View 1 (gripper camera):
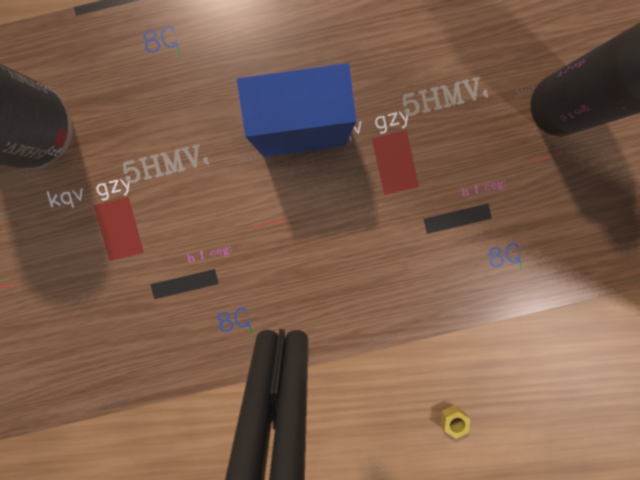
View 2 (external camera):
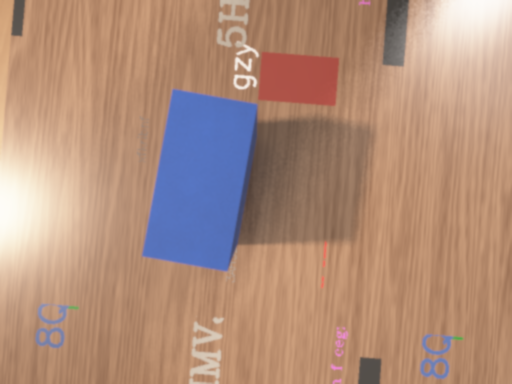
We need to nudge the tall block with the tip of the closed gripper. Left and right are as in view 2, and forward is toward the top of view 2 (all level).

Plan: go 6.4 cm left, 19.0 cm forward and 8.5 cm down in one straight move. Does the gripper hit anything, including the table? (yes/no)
no
